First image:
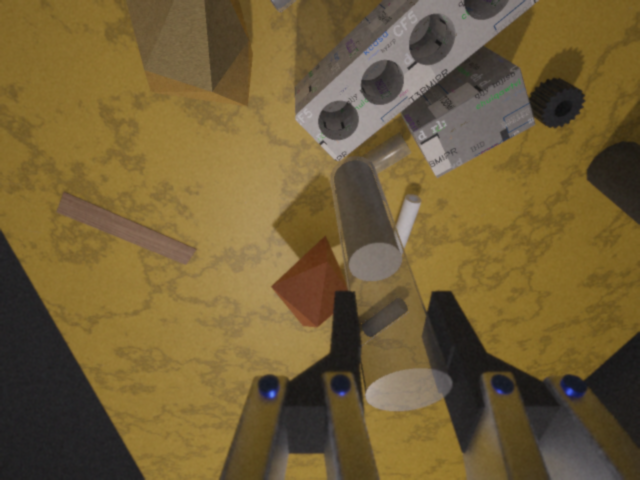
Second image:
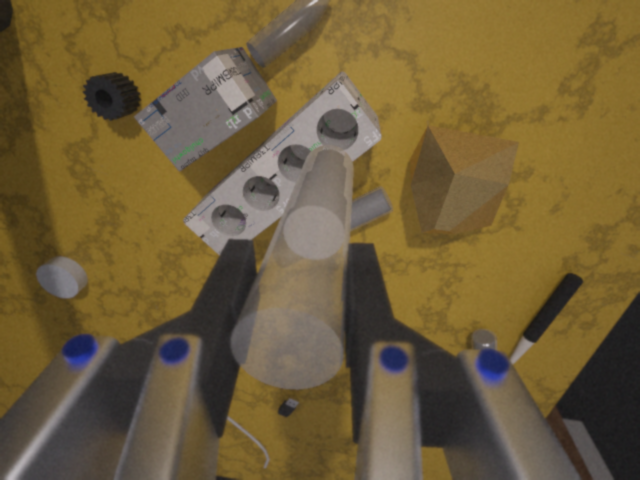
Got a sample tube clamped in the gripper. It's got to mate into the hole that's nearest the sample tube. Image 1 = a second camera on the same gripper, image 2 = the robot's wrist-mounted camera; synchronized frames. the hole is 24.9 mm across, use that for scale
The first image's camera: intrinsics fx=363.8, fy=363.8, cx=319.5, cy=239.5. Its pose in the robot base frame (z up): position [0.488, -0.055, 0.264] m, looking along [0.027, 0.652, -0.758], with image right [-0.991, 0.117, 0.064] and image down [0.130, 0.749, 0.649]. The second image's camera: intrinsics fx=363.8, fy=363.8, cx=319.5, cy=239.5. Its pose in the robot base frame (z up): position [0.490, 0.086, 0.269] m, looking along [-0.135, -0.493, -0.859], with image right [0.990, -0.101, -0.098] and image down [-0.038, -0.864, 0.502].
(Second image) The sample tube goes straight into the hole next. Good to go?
Yes. It's lined up and straight, so guide it straight in.
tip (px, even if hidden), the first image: (353, 176)
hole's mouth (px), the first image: (338, 121)
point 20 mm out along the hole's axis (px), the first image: (342, 135)
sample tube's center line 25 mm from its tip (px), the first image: (361, 207)
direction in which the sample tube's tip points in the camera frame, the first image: [-0.06, -0.65, 0.76]
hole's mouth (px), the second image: (337, 130)
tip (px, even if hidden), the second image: (328, 168)
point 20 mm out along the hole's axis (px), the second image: (335, 139)
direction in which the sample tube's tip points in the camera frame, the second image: [0.10, -0.50, 0.86]
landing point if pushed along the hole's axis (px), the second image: (337, 131)
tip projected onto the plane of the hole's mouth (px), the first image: (338, 120)
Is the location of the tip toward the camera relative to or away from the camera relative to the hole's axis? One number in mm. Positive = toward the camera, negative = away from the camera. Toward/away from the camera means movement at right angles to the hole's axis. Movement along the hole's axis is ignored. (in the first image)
+0.7
